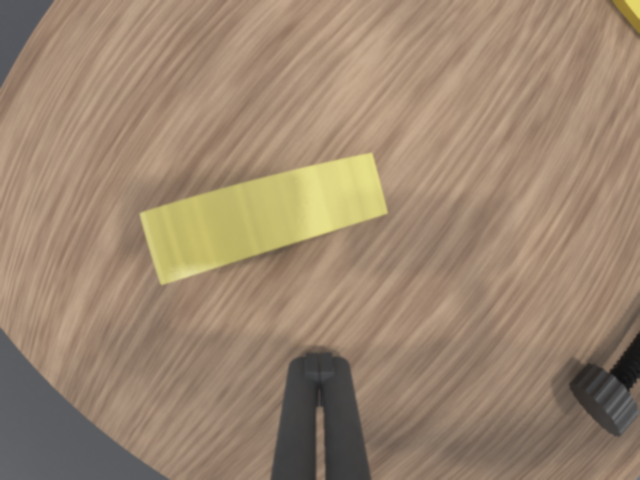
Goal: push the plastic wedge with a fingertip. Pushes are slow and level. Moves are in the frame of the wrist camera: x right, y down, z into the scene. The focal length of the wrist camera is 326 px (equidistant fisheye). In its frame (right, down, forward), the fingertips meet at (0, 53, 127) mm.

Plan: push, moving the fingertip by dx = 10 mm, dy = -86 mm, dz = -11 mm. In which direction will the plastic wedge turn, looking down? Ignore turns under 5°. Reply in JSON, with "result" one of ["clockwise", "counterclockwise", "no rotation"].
{"result": "counterclockwise"}

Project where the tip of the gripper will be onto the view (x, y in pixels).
(347, 149)

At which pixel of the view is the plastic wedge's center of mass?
(246, 219)

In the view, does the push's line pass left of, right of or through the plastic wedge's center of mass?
Right of it
